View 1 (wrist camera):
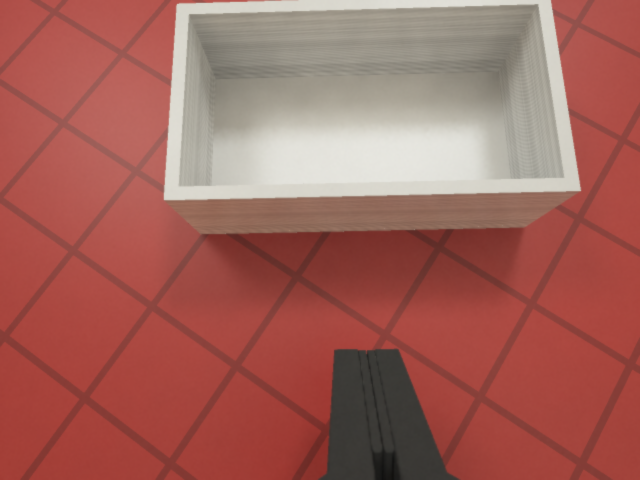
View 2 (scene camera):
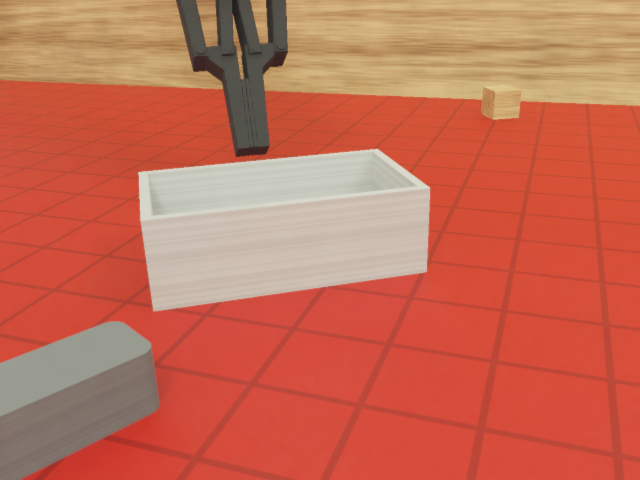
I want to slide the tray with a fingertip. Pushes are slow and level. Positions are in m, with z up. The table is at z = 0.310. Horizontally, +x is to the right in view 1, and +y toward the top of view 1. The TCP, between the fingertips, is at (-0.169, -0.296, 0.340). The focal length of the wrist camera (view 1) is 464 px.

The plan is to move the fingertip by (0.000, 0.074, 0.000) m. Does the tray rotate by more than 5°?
No

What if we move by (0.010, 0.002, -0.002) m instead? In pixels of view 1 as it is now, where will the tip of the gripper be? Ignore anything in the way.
(399, 373)
